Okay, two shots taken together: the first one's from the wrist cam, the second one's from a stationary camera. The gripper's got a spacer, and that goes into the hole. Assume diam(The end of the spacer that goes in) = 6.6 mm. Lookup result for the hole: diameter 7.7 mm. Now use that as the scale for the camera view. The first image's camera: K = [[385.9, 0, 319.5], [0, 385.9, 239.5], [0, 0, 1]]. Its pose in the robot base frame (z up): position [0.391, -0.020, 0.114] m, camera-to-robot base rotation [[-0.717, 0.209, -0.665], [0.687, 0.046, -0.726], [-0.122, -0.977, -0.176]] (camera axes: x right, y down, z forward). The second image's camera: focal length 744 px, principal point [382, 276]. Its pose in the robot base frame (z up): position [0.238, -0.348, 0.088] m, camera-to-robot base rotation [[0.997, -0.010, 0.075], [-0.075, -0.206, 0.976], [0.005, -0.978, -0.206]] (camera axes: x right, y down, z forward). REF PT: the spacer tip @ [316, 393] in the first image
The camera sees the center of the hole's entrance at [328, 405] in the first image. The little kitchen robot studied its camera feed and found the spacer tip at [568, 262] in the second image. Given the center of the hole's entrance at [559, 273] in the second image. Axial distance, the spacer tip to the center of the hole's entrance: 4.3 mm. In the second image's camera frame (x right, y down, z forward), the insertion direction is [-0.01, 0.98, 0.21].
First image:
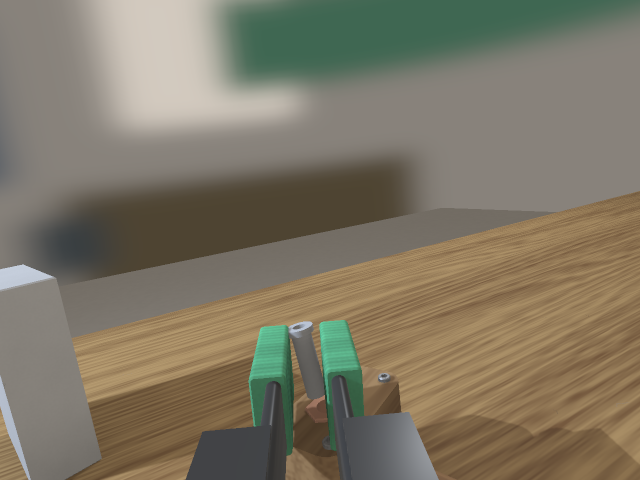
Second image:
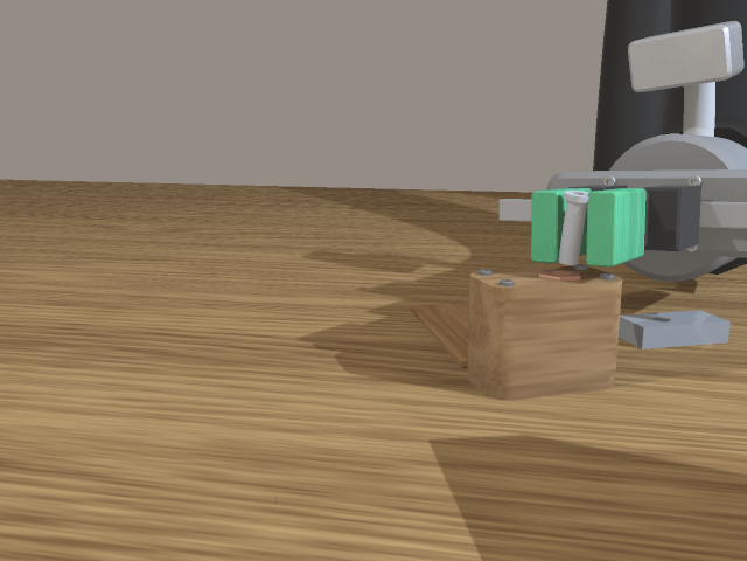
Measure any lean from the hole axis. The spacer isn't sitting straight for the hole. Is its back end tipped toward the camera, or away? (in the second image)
Toward

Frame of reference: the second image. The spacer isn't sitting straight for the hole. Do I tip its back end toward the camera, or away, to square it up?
Away

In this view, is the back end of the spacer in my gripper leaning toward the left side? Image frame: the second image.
No

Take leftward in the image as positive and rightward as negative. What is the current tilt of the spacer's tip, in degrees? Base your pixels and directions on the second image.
4.8°

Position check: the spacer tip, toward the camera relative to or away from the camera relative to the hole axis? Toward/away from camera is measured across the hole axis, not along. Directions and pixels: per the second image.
Toward
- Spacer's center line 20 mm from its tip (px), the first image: [301, 336]
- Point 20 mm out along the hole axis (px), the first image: [320, 349]
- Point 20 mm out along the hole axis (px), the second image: [563, 213]
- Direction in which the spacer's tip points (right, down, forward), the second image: [-0.06, 0.94, 0.34]
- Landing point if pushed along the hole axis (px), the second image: [567, 274]
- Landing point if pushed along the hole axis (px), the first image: [318, 405]

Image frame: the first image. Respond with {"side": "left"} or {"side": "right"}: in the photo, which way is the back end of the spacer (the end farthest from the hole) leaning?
{"side": "left"}

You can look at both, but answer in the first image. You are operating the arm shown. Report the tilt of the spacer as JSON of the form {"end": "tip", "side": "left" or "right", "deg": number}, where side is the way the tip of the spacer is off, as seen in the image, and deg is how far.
{"end": "tip", "side": "right", "deg": 6.9}

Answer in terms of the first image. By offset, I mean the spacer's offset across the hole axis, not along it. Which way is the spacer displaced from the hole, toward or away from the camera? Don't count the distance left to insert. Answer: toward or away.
away

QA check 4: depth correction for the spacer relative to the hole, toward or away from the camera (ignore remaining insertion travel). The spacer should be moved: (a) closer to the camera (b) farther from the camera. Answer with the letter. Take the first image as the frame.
a
